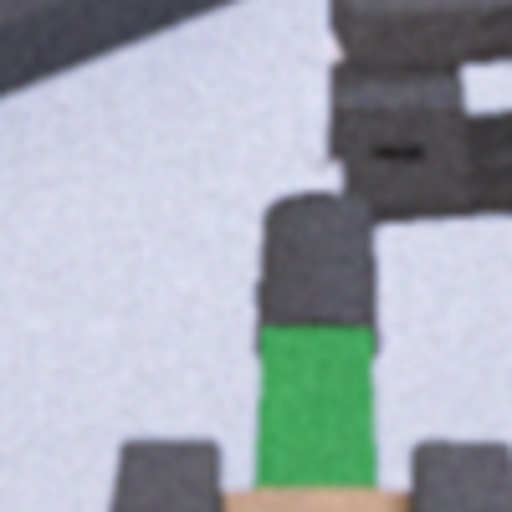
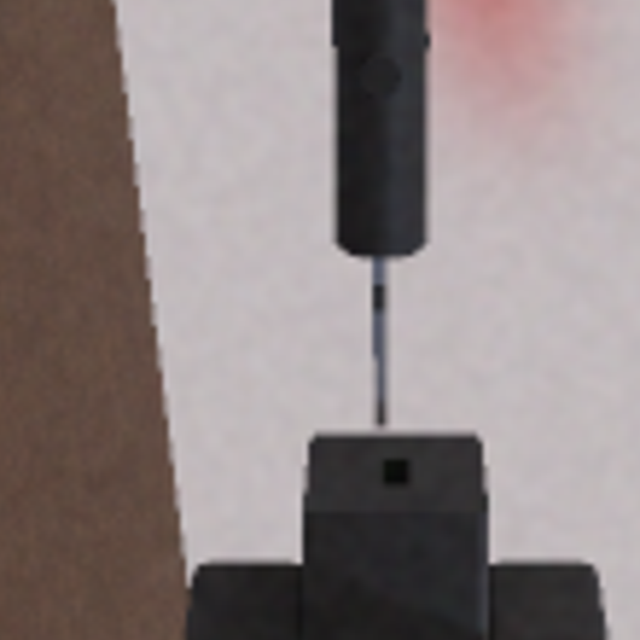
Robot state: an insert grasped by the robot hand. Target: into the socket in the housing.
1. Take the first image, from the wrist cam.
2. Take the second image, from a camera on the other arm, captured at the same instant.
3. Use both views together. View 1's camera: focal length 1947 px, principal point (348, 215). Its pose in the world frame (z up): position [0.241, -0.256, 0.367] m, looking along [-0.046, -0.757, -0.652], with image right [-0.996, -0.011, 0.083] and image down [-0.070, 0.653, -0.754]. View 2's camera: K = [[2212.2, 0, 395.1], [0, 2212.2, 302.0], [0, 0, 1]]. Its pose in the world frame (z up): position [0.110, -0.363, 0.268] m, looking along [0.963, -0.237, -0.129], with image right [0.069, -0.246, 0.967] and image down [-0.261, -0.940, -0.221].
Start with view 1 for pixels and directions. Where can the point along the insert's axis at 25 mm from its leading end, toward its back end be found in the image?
(317, 291)
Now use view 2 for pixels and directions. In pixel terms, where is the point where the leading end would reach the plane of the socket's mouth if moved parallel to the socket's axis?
(381, 428)
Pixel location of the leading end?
(381, 417)
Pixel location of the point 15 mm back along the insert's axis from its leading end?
(380, 170)
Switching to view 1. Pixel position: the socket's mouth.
(398, 154)
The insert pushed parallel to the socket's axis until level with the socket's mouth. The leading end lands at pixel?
(318, 162)
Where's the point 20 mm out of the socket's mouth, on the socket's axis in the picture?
(405, 251)
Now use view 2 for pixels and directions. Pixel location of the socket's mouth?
(395, 471)
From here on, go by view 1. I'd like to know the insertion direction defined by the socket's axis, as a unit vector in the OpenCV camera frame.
[-0.01, -0.45, 0.89]
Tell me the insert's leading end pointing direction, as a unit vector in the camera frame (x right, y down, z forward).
[-0.01, -0.45, 0.89]
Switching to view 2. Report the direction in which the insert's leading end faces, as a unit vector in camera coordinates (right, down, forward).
[0.00, 0.97, 0.26]
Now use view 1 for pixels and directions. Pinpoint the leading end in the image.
(318, 165)
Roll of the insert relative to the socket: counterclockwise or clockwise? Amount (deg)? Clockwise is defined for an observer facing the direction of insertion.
Unclear from this view: somewhere between 23° clockwise and 5° counterclockwise. A closer look or another angle would help.
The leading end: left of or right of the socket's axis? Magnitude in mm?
left, 8 mm
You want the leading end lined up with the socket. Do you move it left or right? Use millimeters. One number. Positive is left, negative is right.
-8
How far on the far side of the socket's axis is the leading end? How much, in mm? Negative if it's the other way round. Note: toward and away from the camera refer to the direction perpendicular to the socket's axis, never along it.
0
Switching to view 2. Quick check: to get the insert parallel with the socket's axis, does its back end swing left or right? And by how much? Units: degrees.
0°
